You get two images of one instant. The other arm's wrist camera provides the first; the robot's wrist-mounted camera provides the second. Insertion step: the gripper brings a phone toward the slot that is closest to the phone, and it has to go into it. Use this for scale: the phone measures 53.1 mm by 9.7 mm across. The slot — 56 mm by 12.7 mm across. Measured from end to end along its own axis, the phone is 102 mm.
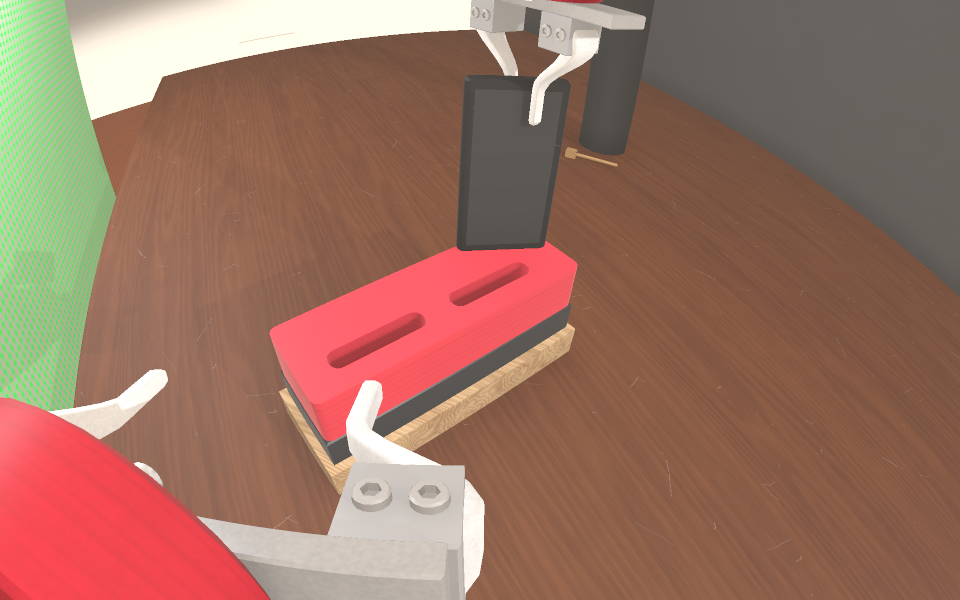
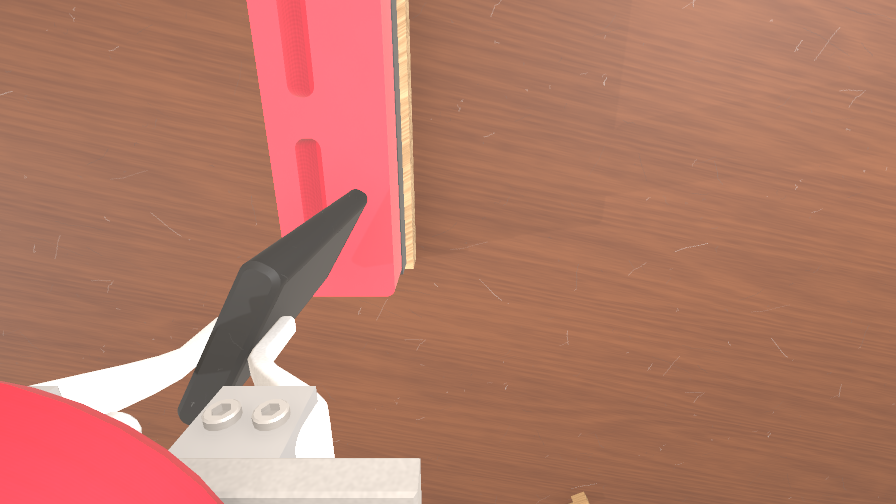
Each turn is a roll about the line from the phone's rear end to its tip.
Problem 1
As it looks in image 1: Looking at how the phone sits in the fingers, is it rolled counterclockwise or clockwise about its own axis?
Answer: Clockwise

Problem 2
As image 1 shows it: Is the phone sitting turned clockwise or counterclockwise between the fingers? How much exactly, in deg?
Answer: Clockwise, 31°

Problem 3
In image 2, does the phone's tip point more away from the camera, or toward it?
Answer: Away
